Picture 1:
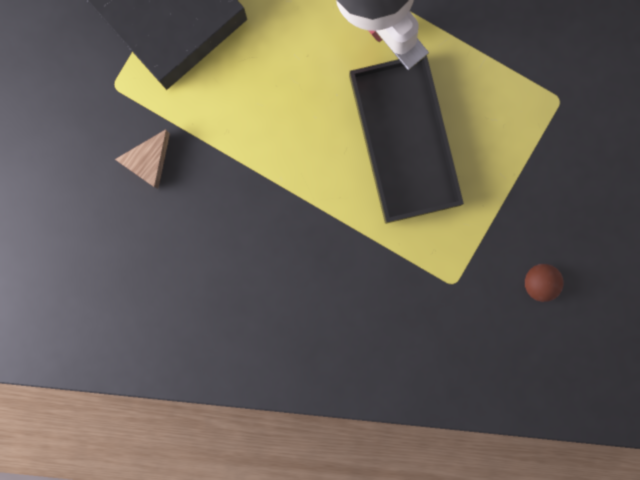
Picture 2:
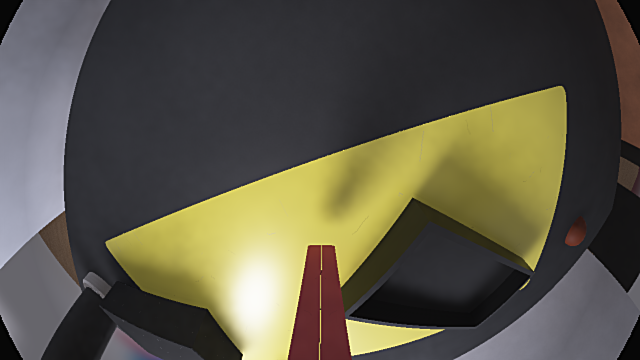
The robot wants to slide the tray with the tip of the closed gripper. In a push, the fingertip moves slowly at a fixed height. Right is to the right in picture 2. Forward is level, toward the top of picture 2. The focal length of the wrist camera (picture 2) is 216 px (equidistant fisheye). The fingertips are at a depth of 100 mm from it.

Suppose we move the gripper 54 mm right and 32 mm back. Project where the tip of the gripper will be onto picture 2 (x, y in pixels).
[411, 283]

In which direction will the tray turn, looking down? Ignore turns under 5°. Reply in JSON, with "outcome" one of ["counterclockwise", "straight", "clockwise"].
{"outcome": "straight"}

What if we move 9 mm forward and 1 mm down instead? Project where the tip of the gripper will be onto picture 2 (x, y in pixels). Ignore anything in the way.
[321, 233]

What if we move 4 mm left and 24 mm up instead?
[310, 287]

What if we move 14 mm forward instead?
[321, 225]

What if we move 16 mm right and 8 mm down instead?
[352, 238]

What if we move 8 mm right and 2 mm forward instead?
[337, 246]
